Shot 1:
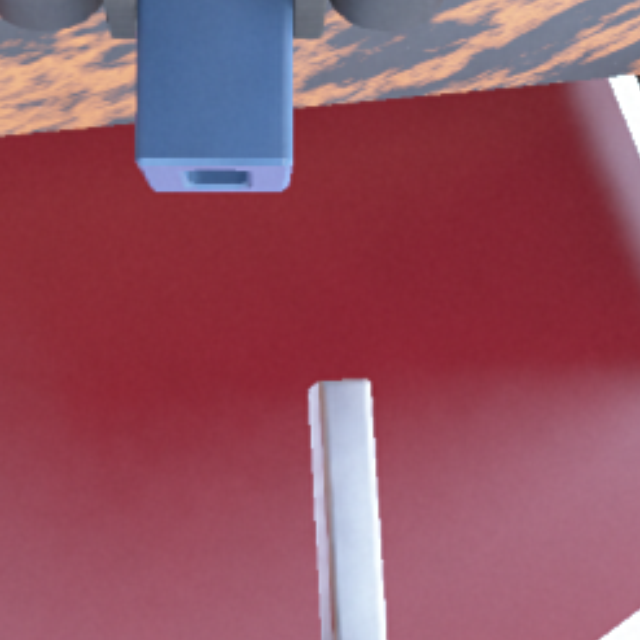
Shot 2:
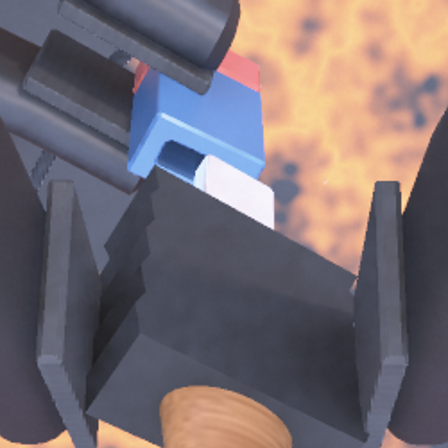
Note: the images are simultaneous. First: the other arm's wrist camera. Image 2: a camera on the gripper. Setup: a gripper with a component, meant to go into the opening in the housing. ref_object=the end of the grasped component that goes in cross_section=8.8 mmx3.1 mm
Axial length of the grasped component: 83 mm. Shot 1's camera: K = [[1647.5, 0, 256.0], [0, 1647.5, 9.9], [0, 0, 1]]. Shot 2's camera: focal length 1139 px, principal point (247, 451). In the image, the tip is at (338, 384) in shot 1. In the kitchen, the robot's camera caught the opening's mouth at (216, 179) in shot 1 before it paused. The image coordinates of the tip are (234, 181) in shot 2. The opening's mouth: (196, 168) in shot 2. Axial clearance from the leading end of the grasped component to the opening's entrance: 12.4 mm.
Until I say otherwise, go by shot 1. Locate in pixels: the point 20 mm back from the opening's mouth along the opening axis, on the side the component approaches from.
(214, 515)
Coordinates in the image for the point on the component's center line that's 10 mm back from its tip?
(348, 556)
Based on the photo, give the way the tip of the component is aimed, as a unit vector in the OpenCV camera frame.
[-0.05, -0.96, 0.27]
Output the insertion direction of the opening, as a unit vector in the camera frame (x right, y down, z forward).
[0.00, -0.98, 0.21]
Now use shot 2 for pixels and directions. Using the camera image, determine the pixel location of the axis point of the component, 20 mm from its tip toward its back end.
(231, 281)
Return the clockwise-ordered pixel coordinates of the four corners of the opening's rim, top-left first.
(168, 139), (238, 172), (223, 196), (154, 164)
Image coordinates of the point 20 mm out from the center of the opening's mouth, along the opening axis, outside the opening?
(195, 267)
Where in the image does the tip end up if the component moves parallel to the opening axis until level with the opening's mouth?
(232, 123)
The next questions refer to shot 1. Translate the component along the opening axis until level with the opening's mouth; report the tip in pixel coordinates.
(336, 181)
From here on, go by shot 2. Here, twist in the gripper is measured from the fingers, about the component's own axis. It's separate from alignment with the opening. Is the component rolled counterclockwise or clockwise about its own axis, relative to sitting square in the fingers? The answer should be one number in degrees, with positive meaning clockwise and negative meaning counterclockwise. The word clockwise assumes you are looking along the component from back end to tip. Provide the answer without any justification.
32
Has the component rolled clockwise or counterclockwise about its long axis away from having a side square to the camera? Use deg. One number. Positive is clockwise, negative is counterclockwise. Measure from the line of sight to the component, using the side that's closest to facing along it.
30
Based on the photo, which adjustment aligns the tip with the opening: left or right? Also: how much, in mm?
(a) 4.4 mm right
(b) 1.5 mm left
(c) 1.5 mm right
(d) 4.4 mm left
d
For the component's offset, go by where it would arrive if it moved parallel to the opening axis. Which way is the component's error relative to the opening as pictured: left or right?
Right
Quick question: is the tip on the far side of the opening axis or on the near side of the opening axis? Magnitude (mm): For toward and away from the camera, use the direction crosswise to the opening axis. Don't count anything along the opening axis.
6.1 mm to the near side
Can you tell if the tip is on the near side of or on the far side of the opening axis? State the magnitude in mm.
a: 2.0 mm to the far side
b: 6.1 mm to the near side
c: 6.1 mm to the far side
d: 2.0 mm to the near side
b
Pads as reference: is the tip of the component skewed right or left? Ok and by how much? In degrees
0°
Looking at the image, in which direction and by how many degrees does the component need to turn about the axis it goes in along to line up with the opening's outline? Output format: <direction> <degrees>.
counterclockwise 3
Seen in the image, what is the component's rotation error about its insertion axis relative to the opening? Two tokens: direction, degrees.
clockwise 3
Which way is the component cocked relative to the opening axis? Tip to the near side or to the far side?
far side
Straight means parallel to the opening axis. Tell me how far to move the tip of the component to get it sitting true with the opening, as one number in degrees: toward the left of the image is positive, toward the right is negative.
2°
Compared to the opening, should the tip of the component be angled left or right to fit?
Left.
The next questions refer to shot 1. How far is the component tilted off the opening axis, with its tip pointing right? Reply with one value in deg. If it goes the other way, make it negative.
-3
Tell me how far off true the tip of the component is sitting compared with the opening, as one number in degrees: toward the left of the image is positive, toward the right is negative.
3°
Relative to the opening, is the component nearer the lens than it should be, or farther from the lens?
Farther
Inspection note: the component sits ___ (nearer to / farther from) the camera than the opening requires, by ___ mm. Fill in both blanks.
Farther from, 1.1 mm
